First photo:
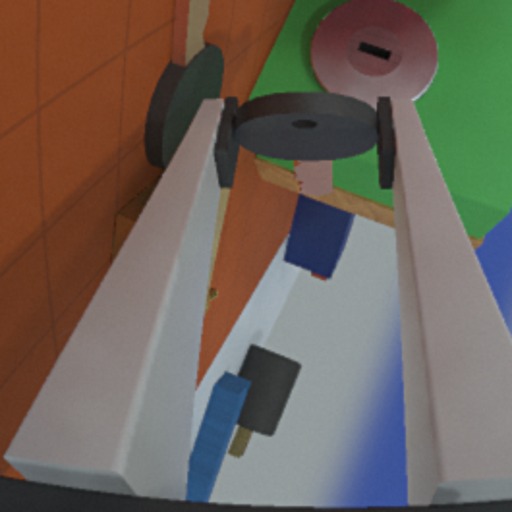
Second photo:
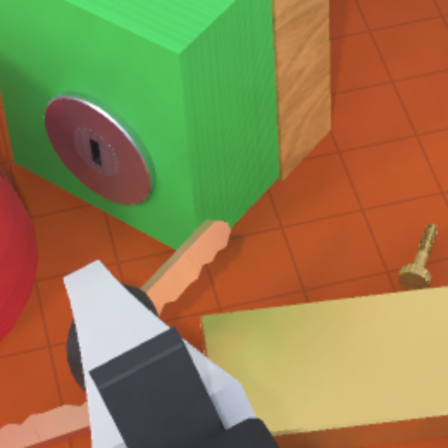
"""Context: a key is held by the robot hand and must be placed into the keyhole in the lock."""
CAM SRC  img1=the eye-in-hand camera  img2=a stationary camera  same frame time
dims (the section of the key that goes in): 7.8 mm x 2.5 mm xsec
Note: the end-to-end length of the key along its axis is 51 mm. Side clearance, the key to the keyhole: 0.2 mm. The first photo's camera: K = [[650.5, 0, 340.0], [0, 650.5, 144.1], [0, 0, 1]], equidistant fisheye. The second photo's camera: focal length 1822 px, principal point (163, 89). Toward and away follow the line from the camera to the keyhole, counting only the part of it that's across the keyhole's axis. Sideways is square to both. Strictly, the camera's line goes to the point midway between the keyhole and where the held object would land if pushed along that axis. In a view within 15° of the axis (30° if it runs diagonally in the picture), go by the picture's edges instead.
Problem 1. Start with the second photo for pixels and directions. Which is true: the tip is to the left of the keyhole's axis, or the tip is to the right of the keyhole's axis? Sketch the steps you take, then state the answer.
Tip at (224, 225), keyhole at (95, 152)
Gap along the axis ≈ 1.1 mm
Pushed straight in, it lands at (227, 222)
Its miss has a component of 142.9 px to the right
Scale that way ≈ 4.43 px/mm
Offset = 142.9 / 4.43 = 32.3 mm
Answer: right

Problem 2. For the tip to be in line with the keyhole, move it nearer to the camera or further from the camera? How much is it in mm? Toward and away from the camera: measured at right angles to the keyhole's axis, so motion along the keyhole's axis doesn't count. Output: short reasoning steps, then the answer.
The second photo: tip at (224, 225), keyhole at (95, 152)
The first photo: tip at (315, 190), keyhole at (374, 50)
Let g be the gap along the axis, d the offset away from the second photo's camera, and s the offset to the right in the second photo
s ≈ 32.3 mm
In the second photo it looks -9.4 mm out along the axis: 0.87 g + 0.49 d - 0.02 s = -9.4
In the first photo it looks -9.8 mm across the axis (right is positive): -0.69 d - 0.72 s = -9.8
Solving: g = 0.9 mm, d = -19.5 mm
Answer: further, 19.5 mm

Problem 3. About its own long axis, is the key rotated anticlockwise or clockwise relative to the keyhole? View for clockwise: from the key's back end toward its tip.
anticlockwise

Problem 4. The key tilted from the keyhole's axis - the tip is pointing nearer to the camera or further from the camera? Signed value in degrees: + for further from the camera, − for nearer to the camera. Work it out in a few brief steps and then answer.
Tip at (224, 225)
50 mm back along its center line: (81, 377)
If it were straight, that would be at (81, 377)
The difference has a component of 0.0 px nearer to the camera
At about 2.0 px/mm, that's 0.0 / 2.0 = 0.0 mm
Its back end leans asin(0.0 / 50) = 0° that way
Answer: 0

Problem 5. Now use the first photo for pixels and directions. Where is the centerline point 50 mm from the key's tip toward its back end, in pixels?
(303, 103)

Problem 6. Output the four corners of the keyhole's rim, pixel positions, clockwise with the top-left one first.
(361, 40), (392, 51), (388, 61), (357, 50)

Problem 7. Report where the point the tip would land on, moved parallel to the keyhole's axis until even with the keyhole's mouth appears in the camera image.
(315, 191)
